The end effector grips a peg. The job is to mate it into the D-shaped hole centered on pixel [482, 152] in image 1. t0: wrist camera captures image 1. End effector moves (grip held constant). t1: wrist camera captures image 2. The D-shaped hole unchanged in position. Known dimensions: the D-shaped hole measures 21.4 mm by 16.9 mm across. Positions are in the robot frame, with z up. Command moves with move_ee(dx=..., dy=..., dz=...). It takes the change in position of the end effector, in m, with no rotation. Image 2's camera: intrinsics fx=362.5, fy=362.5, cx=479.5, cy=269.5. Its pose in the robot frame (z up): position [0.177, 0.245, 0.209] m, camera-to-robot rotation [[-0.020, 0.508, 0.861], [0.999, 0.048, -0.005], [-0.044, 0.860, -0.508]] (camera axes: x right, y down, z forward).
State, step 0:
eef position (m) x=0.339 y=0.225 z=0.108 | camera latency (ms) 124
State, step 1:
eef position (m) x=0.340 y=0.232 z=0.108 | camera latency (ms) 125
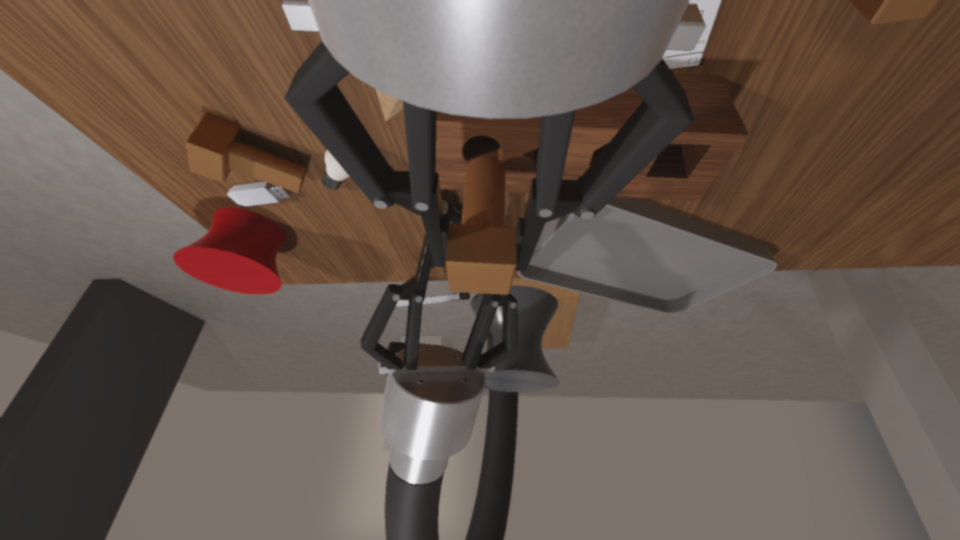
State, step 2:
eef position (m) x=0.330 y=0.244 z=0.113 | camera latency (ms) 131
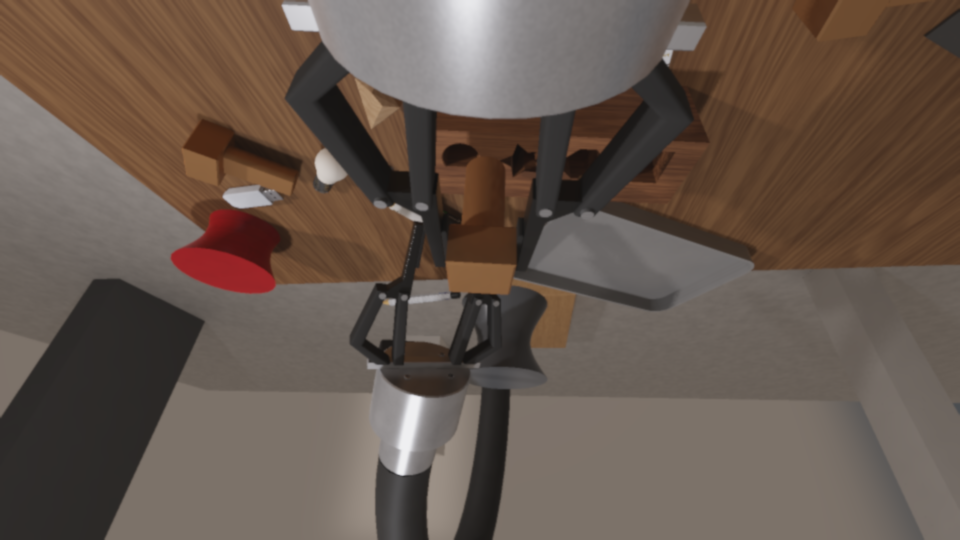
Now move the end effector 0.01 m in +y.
move_ee(dx=0.000, dy=0.010, dz=0.000)

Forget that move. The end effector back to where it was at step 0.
move_ee(dx=0.009, dy=-0.019, dz=-0.005)
